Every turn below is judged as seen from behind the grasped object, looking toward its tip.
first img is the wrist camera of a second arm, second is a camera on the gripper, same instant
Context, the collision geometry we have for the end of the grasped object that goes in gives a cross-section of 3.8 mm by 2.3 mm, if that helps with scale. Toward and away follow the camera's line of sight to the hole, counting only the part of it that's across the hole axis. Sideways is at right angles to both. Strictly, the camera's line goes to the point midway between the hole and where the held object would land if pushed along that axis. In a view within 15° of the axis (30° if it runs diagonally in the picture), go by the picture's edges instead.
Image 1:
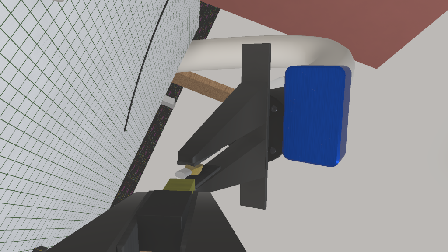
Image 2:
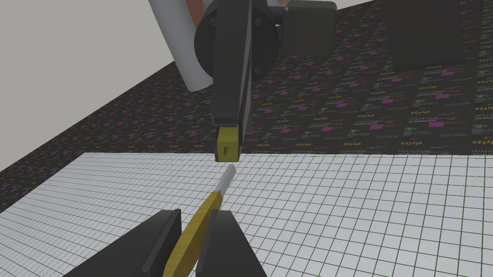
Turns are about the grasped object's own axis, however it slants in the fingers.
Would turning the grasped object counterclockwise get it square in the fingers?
no

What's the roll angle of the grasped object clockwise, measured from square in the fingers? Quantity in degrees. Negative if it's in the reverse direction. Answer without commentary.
-17
